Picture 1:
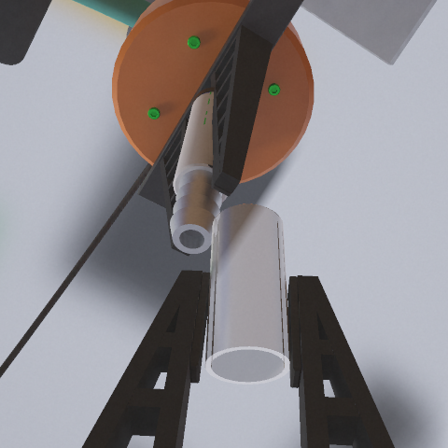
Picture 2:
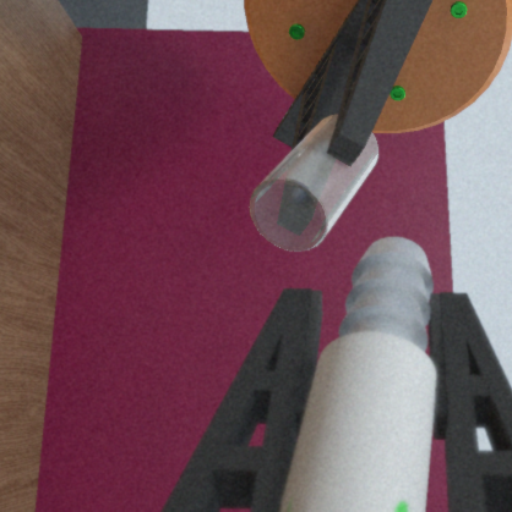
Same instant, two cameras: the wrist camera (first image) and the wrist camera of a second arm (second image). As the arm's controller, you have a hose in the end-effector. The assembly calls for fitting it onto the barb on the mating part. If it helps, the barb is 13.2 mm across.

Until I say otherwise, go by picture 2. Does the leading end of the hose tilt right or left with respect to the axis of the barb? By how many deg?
Left, 11°

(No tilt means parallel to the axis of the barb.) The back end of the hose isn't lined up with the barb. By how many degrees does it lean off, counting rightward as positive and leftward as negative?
+11°

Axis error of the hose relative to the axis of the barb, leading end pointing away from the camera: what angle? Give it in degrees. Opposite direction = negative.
-6

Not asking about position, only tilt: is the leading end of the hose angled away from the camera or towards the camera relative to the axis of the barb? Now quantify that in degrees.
Towards, 6°

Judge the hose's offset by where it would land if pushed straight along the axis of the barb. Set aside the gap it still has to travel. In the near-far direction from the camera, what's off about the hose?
It's too far from the camera.

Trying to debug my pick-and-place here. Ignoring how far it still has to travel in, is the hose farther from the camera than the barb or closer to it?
Farther
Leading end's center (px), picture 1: [247, 226]
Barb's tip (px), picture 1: [191, 239]
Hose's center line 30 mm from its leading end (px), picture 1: [247, 350]
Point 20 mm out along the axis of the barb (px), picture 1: [181, 295]
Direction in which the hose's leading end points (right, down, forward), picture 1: [0.00, -0.74, 0.67]
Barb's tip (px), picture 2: [396, 260]
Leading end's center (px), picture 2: [287, 216]
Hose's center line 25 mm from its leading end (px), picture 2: [332, 161]
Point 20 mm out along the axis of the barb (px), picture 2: [408, 190]
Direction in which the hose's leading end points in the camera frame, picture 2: [-0.25, 0.44, -0.86]
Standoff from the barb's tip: 14.1 mm
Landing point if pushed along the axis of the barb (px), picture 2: [268, 266]
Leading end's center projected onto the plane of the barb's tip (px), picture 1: [249, 189]

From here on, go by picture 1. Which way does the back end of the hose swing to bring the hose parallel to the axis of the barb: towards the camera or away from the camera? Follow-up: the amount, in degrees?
Towards, 12°

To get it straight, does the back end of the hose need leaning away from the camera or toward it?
Toward the camera
